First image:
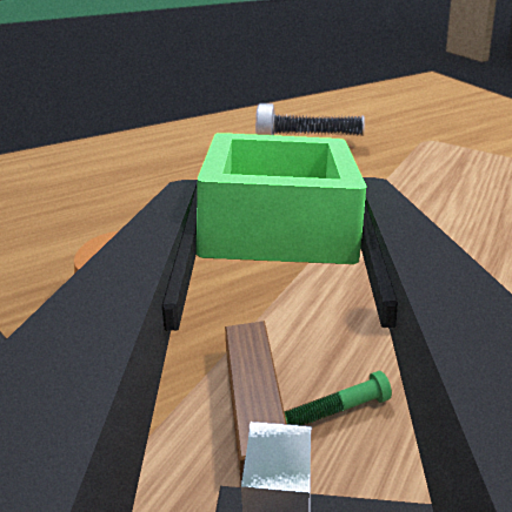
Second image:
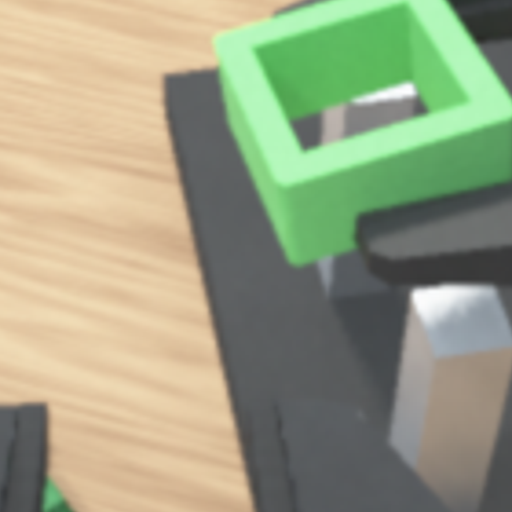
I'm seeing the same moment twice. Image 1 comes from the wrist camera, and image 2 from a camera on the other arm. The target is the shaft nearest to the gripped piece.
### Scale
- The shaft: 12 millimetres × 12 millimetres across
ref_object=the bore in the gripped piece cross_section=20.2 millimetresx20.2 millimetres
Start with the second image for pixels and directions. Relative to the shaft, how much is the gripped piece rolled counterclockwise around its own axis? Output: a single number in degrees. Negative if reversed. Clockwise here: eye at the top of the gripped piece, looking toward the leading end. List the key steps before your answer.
Across its leading end, its midline runs from (257, 189) to (472, 123)
Matched to the shaft, that would run from (255, 181) to (476, 130)
So it's rolled about 5° counterclockwise
Final answer: +5
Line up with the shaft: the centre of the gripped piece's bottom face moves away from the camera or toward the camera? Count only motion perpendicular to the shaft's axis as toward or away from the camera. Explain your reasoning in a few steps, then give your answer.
The second image: leading end at (365, 156), shaft at (463, 318)
The first image: leading end at (277, 224), shaft at (278, 455)
Let g be the gap along the axis, d the offset away from the second image's camera, and s the offset to the right in the second image
s ≈ -15.8 mm
In the second image it looks 17.0 mm out along the axis: 0.62 g + 0.78 d + 0.05 s = 17.0
In the first image it looks 36.5 mm out along the axis: 0.58 g - 0.39 d - 0.72 s = 36.5
Solving: g = 38.2 mm, d = -7.6 mm
Final answer: Away
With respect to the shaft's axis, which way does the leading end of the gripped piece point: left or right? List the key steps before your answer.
Leading end at (365, 156)
10 mm back along its center line: (359, 97)
If it were straight, that would be at (371, 98)
The difference has a component of 12.3 px left
At about 8.5 px/mm, that's 12.3 / 8.5 = 1.4 mm
Its top leans asin(1.4 / 10) = 8° that way, so its leading end points right
Final answer: Right
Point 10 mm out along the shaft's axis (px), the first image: (277, 415)
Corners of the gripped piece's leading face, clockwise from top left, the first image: (213, 192), (339, 198), (360, 265), (194, 258)
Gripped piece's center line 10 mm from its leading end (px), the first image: (280, 175)
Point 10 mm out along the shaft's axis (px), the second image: (472, 274)
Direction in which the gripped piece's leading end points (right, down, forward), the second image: [0.18, 0.71, 0.68]
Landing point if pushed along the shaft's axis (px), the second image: (346, 342)
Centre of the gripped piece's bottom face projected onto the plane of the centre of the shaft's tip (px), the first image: (279, 374)
